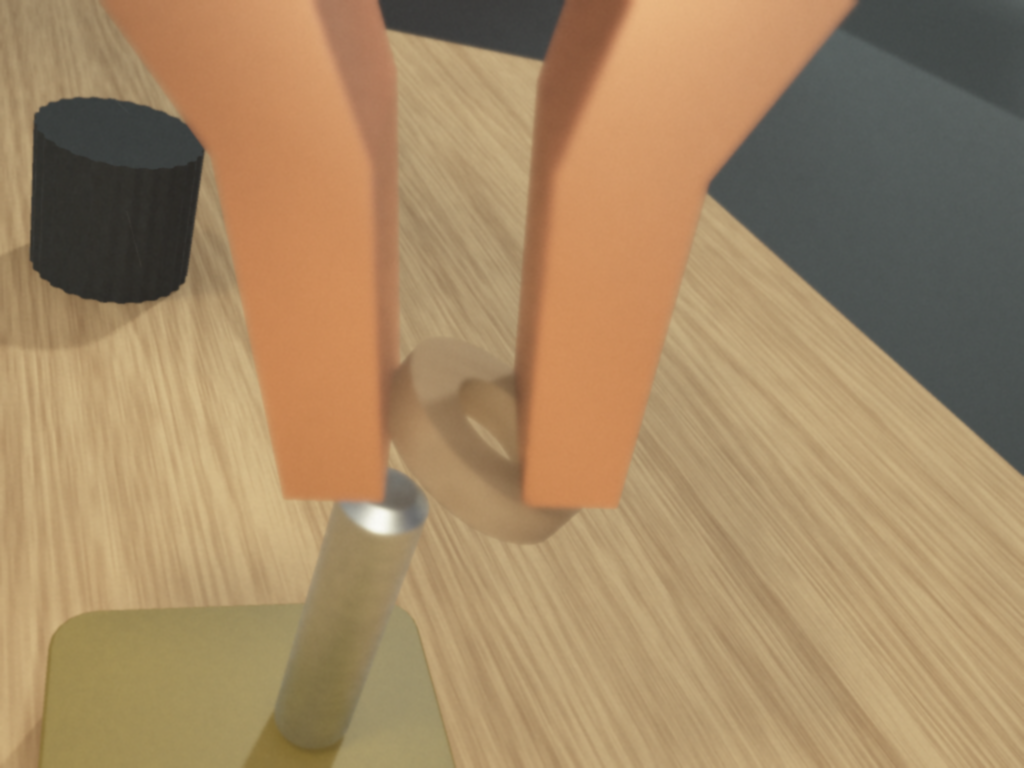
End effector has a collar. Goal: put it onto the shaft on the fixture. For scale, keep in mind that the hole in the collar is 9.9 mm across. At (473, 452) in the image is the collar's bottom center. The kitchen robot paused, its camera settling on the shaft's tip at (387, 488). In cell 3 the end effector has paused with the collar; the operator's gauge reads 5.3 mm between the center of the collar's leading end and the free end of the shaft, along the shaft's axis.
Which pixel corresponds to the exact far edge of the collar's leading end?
(485, 398)
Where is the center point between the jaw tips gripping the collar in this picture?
(454, 428)
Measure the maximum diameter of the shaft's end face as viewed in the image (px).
63 px
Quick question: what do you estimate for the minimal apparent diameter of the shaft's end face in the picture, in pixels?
42 px
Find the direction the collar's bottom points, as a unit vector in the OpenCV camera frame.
[-0.64, 0.65, 0.41]
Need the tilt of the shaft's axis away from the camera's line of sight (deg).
48 degrees
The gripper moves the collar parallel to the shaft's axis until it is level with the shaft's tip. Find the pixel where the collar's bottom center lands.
(456, 496)
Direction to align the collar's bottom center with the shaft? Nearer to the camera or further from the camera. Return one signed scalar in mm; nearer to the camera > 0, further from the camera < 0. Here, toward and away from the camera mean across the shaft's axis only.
+2
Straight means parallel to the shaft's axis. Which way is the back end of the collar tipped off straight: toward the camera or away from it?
The back end is tipped away from the camera.
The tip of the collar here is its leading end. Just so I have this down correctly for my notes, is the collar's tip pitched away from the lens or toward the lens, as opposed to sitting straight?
Toward
